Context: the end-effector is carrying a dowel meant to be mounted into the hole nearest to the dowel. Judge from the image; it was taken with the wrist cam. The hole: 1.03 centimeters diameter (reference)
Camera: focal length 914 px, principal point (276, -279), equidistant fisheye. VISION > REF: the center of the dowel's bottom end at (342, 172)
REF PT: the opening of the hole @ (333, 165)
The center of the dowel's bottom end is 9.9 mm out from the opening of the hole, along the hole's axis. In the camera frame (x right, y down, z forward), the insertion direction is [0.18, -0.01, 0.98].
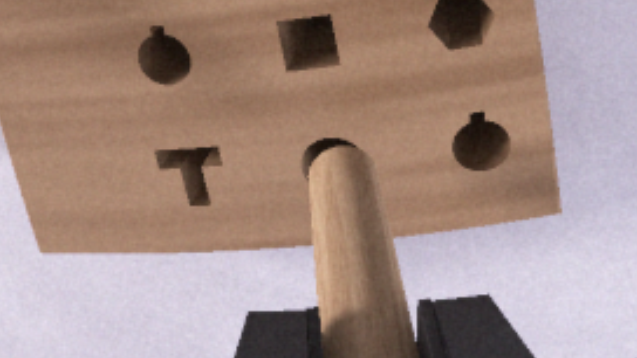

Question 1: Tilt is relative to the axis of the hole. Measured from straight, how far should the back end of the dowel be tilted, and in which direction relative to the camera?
2°, away from the camera

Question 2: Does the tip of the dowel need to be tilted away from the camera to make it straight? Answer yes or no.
no

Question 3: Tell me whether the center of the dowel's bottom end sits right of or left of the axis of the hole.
Right

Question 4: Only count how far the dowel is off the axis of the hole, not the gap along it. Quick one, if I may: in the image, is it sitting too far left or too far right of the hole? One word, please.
right

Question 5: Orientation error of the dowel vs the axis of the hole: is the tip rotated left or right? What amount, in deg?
10° left

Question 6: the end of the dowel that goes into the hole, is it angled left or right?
left

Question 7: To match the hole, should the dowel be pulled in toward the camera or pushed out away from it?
Pushed out

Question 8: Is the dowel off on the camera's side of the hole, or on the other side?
the camera's side
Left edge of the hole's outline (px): (301, 158)
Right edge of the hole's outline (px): (365, 173)
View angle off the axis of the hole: 29°
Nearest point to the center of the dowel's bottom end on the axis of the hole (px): (325, 196)
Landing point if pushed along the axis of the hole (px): (349, 142)
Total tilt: 10°
